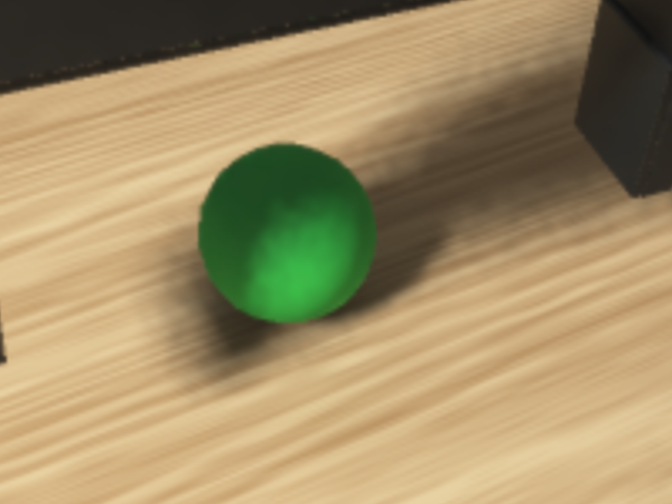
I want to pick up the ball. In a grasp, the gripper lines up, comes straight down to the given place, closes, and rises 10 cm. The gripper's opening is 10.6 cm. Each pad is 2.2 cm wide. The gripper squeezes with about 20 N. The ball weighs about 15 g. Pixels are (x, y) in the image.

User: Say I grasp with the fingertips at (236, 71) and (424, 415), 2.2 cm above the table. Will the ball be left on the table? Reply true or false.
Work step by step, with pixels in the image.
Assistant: Way in: clear.
The fingers overlap it by 1.5 cm from their tips.
Width at the pads: 3.4 cm
Once gripped, the pads press on it about 10° from head-on.
Weight: about 15 g
Center of mass: (287, 234), 0.6 cm horizontally from the middle of where it's gripped
The pads can hold that.
Answer: false
